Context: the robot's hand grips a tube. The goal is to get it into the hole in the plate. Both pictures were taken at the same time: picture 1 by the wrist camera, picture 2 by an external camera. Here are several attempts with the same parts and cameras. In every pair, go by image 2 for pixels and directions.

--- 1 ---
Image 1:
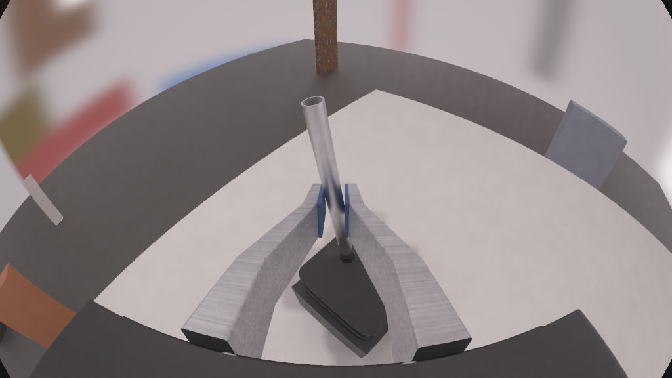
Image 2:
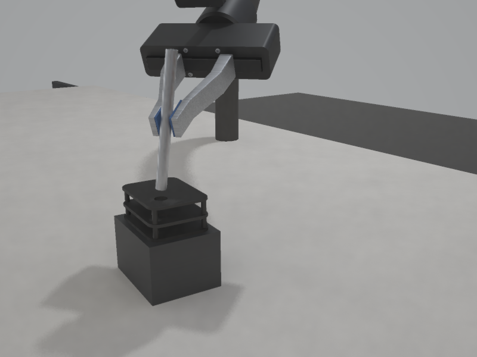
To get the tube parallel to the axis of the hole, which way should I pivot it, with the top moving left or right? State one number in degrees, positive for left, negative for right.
7
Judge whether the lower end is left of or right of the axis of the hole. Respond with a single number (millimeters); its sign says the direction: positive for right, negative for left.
0.5
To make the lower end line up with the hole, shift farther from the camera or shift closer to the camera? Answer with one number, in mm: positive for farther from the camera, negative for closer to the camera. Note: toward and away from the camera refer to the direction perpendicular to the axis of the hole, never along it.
1.5
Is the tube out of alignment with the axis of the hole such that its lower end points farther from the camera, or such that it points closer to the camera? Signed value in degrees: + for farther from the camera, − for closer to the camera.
3
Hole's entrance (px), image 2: [160, 198]
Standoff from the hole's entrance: 10.0 mm

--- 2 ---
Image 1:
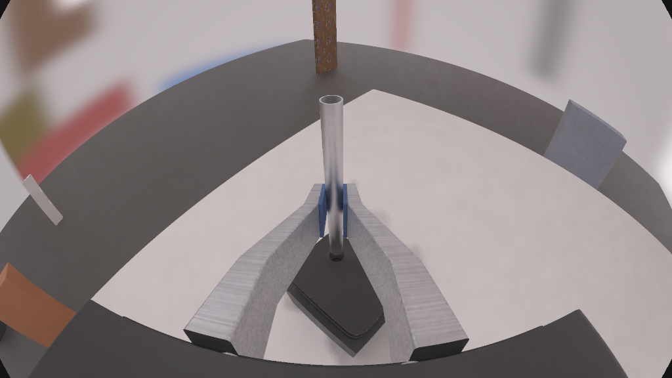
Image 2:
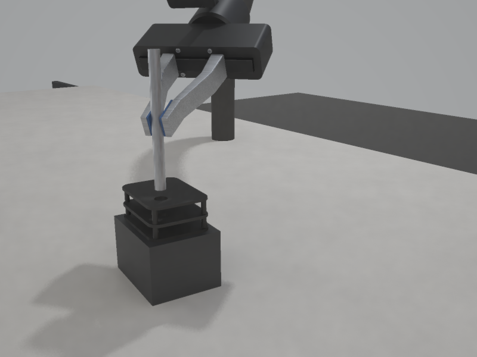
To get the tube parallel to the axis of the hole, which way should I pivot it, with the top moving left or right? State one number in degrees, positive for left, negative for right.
0
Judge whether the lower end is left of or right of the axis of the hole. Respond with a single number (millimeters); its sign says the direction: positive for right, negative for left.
0.0
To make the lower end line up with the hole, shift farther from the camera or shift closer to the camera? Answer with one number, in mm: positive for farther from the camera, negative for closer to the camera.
0.0
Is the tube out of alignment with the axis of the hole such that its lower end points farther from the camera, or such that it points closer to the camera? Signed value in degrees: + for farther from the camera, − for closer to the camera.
0
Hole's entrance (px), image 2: [160, 198]
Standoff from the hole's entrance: 9.1 mm

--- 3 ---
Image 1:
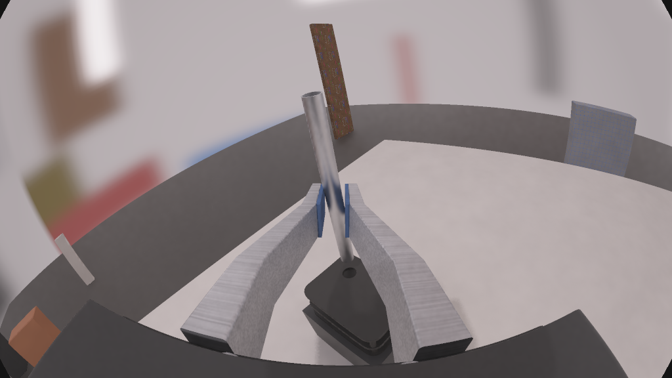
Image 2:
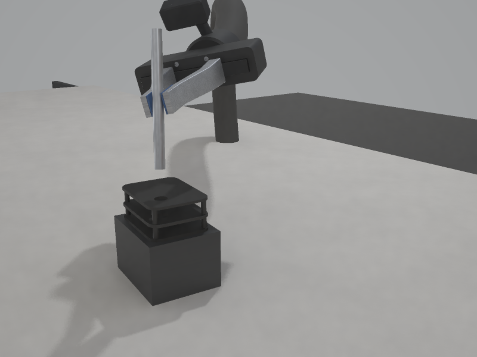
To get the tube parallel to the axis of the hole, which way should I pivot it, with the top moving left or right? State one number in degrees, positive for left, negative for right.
1
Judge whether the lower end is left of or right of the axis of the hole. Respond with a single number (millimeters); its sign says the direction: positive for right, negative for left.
0.3
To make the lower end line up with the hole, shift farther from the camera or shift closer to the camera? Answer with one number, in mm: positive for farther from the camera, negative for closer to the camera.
-6.9
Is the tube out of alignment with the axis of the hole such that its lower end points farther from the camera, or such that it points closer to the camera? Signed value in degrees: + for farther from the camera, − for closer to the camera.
-8
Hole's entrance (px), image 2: [160, 198]
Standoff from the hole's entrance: 26.1 mm

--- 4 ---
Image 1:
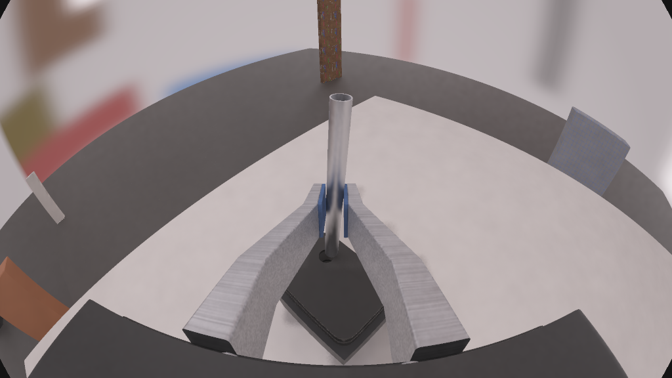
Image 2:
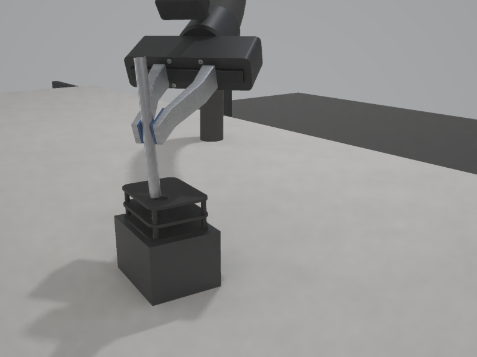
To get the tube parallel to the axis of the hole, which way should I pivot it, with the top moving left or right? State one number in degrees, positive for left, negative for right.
-3
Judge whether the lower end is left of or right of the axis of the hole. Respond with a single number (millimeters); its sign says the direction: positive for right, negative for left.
-4.6
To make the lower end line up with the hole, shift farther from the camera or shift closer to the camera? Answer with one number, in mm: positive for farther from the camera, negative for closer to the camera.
0.5
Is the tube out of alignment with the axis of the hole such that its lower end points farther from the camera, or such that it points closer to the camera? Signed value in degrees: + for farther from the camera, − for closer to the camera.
-2
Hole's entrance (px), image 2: [160, 198]
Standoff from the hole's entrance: 2.6 mm
